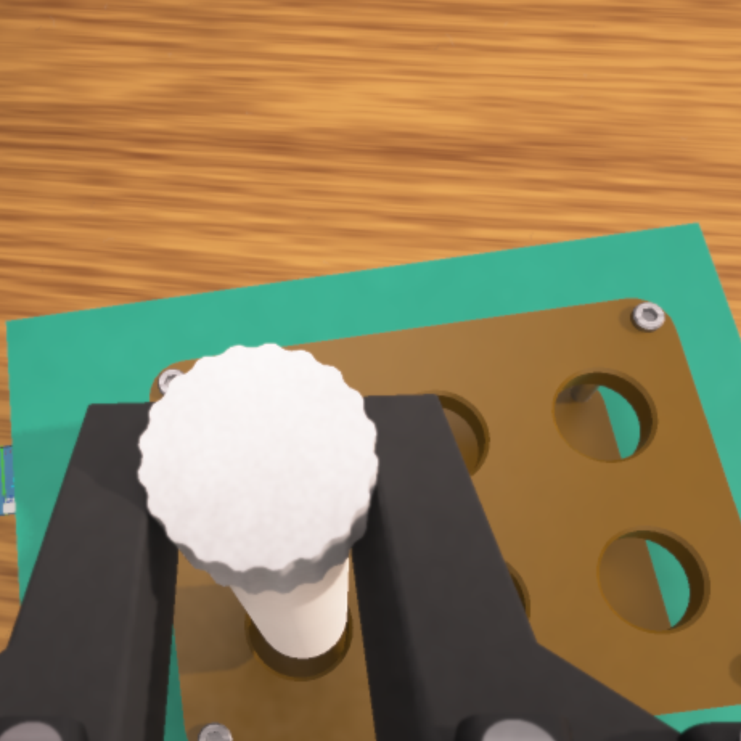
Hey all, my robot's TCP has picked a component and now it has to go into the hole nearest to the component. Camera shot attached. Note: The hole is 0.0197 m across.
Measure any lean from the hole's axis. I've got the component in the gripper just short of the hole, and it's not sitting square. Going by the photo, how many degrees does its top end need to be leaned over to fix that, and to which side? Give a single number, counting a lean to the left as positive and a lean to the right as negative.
-4°
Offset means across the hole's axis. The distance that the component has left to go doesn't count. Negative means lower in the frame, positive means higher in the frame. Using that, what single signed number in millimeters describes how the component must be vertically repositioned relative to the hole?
-1.2 mm
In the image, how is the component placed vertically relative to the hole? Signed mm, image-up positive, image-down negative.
+1.2 mm
